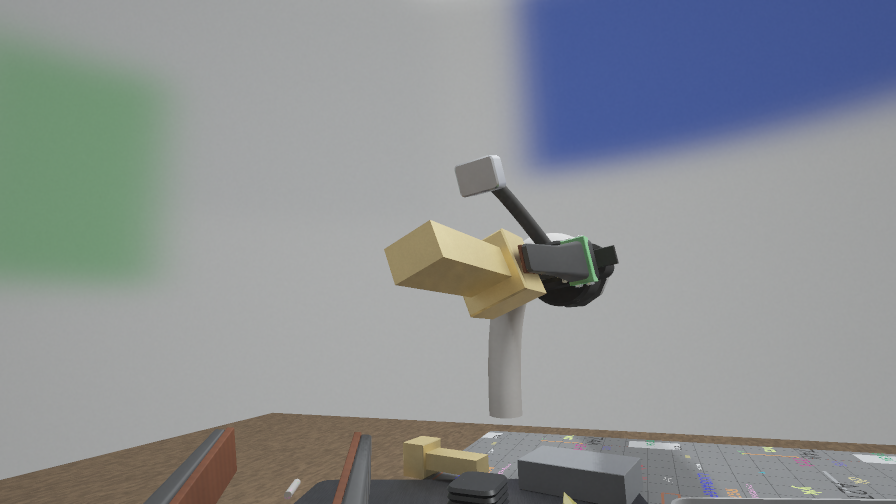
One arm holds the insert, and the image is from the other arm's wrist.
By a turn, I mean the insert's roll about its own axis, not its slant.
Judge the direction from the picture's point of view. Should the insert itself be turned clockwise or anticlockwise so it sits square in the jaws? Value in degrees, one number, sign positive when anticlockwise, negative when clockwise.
-13
